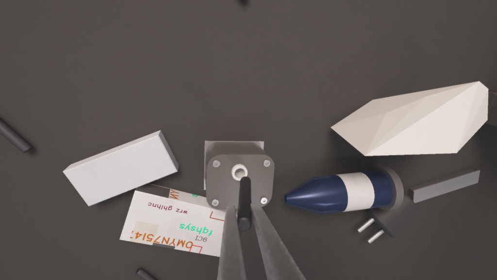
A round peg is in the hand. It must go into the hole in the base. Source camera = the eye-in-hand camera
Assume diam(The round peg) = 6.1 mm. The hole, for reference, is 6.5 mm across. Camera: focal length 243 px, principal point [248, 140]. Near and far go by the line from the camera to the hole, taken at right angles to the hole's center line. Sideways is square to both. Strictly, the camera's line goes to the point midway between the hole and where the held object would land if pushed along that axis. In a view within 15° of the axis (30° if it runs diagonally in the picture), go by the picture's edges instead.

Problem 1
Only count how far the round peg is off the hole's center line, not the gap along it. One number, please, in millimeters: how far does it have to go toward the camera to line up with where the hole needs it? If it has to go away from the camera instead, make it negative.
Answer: +1.8 mm
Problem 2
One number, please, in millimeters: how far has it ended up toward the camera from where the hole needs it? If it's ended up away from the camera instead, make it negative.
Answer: -1.8 mm
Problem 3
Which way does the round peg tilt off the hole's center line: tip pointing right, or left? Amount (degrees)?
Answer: 11° right
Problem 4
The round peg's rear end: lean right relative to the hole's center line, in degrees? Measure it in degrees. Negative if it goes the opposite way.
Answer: -11
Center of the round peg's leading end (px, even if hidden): [245, 180]
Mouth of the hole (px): [240, 173]
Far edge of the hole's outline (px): [242, 178]
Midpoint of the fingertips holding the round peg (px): [243, 209]
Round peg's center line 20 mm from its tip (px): [245, 197]
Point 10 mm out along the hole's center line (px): [242, 180]
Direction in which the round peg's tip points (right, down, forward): [0.00, -0.25, 0.97]
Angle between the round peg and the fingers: 8°
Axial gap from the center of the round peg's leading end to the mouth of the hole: 8.4 mm
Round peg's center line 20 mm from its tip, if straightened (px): [252, 196]
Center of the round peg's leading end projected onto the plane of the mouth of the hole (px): [243, 175]
